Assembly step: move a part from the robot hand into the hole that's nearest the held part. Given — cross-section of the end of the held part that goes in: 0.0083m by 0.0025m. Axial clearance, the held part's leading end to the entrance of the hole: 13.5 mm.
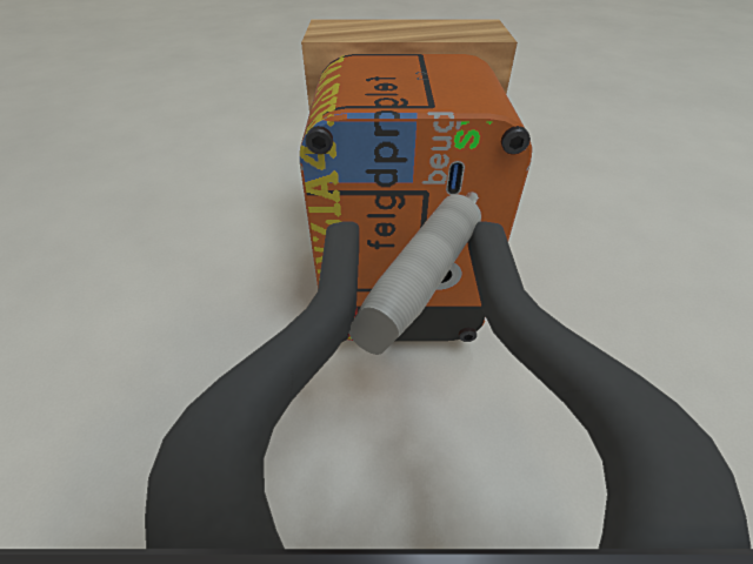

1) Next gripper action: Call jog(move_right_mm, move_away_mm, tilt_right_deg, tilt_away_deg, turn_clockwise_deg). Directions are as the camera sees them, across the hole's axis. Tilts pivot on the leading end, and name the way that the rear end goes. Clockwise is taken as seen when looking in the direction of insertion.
jog(-0.8, 1.5, 28, 11, -23)
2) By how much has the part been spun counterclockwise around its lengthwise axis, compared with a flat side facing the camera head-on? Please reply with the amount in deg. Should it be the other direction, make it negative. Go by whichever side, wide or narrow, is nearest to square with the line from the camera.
-2
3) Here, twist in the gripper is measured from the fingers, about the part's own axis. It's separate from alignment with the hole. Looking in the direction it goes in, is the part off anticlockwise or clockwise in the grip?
clockwise
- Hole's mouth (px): [455, 178]
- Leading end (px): [465, 205]
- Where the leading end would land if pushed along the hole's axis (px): [457, 172]
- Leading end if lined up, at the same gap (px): [463, 211]
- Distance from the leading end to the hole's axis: 2 mm
